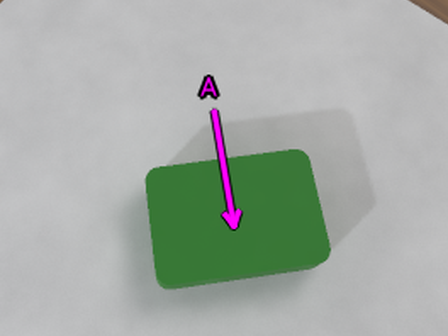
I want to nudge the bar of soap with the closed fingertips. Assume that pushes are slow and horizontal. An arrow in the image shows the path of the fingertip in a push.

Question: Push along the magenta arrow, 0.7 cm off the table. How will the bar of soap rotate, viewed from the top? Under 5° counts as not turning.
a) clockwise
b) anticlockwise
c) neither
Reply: c
